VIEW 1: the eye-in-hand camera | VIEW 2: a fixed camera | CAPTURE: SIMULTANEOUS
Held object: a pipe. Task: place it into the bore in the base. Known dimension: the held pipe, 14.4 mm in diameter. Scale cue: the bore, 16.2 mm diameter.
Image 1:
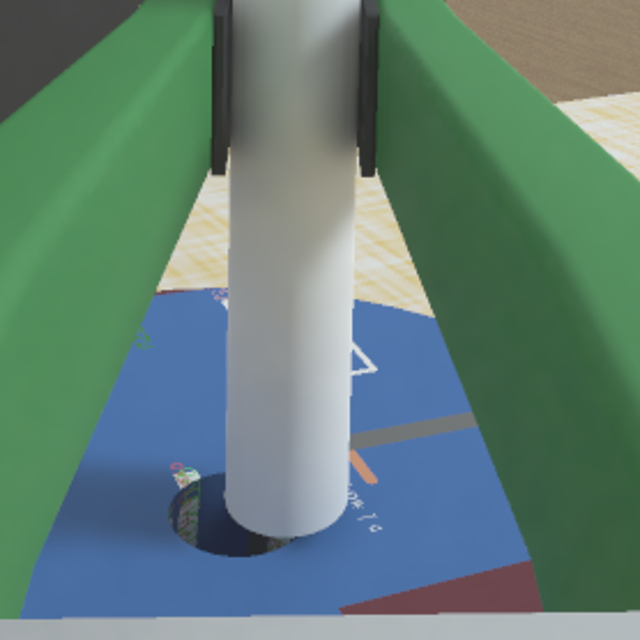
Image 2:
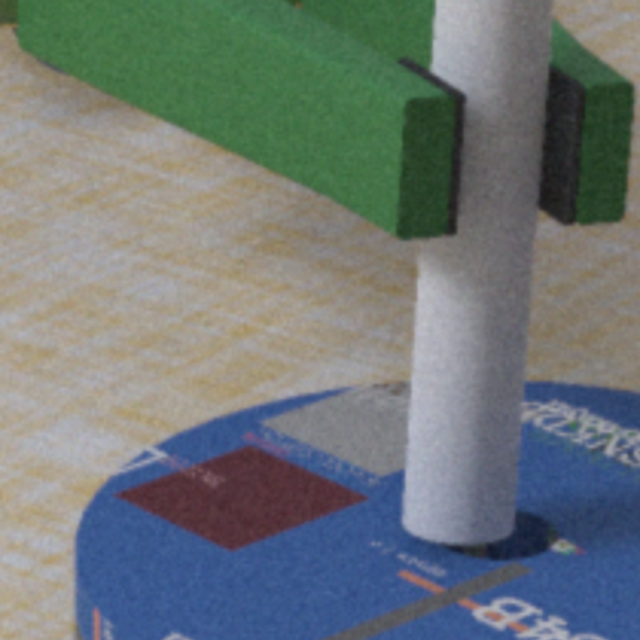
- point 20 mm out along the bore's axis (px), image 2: (503, 392)
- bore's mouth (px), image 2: (496, 533)
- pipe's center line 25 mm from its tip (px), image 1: (290, 292)
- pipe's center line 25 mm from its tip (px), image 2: (470, 341)

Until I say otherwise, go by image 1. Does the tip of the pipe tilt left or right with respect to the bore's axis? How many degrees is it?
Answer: 3° right

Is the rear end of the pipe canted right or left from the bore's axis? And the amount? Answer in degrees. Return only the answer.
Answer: 3° left
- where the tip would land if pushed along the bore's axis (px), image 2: (457, 539)

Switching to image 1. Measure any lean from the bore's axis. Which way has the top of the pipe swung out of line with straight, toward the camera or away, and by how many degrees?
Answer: Toward the camera, 3°

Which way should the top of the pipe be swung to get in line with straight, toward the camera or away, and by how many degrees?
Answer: Away from the camera, 3°
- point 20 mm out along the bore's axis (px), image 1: (249, 345)
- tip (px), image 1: (286, 495)
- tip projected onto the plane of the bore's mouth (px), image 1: (285, 513)
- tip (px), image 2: (458, 524)
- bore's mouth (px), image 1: (238, 512)
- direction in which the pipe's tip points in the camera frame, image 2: [0.00, 0.91, 0.42]
